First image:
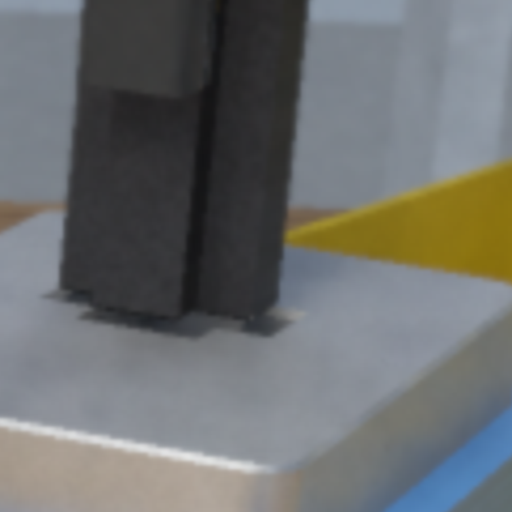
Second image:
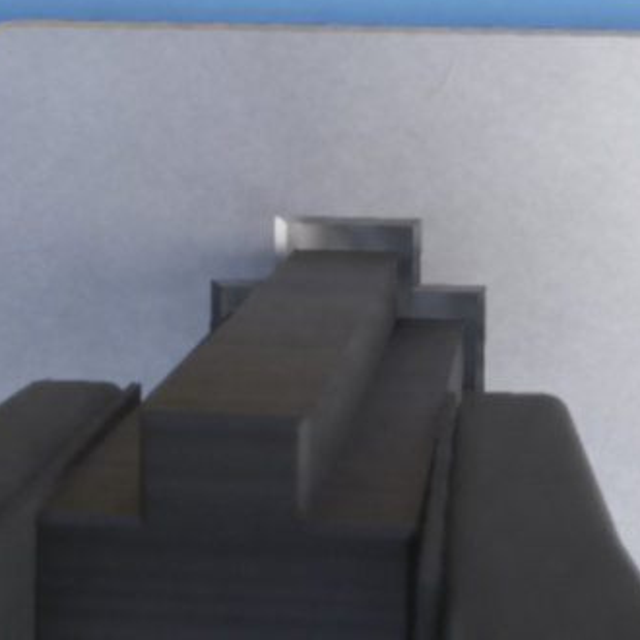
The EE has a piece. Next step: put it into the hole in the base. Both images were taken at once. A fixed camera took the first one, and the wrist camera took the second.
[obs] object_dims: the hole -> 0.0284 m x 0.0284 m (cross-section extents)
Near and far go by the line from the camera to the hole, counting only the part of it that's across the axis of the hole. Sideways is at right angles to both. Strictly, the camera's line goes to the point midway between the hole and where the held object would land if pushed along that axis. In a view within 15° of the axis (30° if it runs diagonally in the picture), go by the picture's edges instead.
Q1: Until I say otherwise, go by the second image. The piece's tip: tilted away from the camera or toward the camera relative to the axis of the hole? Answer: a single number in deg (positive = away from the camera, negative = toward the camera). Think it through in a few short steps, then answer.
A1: If it were straight, the piece would be seen about 17° from end-on
It's seen about 18° from end-on
Its back end leans 18 - 17 = 1° away from the camera, so its tip points toward the camera
Final answer: -1
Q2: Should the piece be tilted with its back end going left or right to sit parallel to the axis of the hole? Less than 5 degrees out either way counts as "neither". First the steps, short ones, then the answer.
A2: Tip at (345, 365)
50 mm back along its center line: (245, 558)
If it were straight, that would be at (266, 553)
The difference has a component of 17.6 px left
At about 13.94 px/mm, that's 17.6 / 13.94 = 1.3 mm
Its back end leans asin(1.3 / 50) = 1° that way, so its tip points right
Final answer: neither
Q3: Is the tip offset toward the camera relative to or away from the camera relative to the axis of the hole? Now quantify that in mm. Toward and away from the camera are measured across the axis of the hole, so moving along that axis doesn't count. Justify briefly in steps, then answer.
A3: The second image: tip at (345, 365), hole at (346, 354)
The first image: tip at (167, 299), hole at (174, 305)
Let g be the gap along the axis, d the offset away from the second image's camera, and s the offset to the right in the second image
s ≈ 0.3 mm
In the second image it looks 1.1 mm out along the axis: 0.28 g + 0.96 d = 1.1
In the first image it looks 0.6 mm out along the axis: 0.97 g + 0.15 d - 0.18 s = 0.6
Solving: g = 0.5 mm, d = 1.0 mm
Final answer: 1.0 mm away
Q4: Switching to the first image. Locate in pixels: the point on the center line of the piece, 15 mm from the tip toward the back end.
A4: (179, 181)
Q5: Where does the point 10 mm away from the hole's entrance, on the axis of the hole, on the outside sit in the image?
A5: (182, 227)
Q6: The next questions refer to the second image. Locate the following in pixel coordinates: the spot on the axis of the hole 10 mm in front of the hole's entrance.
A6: (335, 380)
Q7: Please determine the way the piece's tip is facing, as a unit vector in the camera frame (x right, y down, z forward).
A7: [0.07, -0.05, 1.00]
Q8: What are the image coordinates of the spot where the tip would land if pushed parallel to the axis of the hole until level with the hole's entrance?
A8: (346, 363)
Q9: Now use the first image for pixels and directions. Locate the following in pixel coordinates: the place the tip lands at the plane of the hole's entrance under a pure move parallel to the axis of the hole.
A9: (167, 303)
